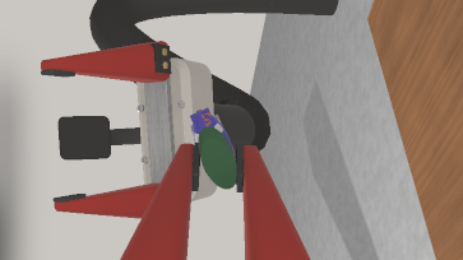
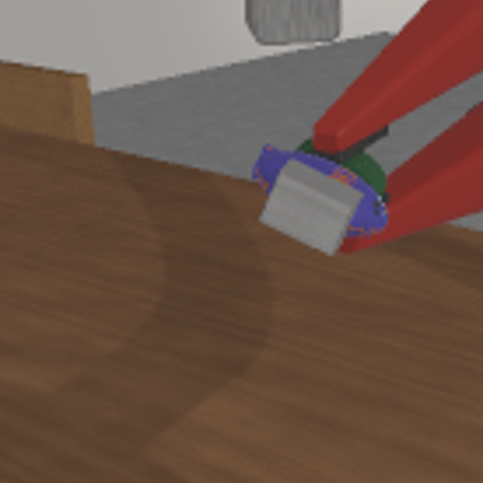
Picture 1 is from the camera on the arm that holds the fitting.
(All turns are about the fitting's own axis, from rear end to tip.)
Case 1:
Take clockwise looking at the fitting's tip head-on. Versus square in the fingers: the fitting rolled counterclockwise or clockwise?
clockwise
